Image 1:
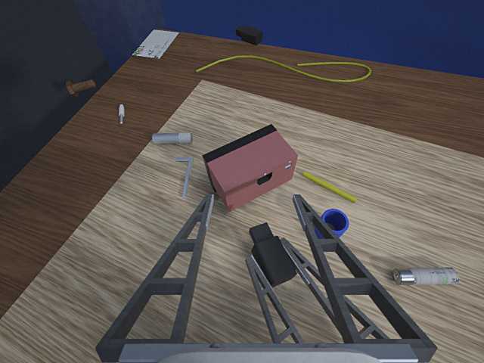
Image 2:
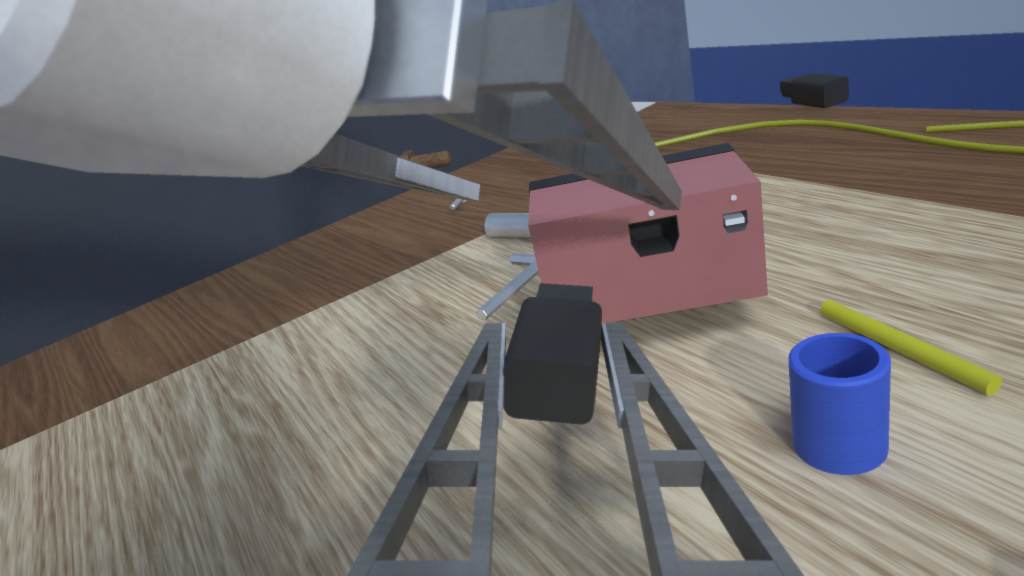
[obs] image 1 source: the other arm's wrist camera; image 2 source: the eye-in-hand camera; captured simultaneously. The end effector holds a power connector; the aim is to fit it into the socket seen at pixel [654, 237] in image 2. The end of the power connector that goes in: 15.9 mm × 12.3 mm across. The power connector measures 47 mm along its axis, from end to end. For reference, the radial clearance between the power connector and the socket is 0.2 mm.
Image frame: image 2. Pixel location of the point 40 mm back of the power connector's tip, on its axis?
x=551, y=376

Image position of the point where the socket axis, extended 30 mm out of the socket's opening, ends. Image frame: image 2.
x=668, y=274

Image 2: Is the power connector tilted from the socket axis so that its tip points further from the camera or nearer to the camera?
further

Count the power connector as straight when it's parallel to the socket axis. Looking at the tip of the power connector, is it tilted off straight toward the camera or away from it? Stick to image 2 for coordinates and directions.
Away

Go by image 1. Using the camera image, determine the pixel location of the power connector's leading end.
x=257, y=228

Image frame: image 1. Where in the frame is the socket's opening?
x=264, y=179

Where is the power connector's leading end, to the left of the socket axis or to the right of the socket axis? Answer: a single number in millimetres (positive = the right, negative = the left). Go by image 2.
-32.3

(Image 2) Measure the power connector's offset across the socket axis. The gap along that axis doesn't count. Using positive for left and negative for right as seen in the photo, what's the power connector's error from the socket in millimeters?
+32.3 mm

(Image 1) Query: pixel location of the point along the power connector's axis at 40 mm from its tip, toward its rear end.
x=278, y=272

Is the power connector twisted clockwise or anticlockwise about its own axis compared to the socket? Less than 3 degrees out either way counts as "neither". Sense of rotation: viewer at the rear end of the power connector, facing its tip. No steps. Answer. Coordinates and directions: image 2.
clockwise

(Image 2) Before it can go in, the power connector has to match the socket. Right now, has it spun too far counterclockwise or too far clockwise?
clockwise

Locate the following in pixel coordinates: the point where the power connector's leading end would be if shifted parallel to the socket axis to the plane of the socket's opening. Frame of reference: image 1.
x=235, y=193

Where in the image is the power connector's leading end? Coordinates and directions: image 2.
x=565, y=302

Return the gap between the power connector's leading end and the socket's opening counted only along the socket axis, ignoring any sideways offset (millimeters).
39.2 mm

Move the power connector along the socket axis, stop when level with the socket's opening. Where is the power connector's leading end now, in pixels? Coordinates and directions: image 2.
x=562, y=250

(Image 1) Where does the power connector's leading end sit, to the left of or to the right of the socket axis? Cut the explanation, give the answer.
left
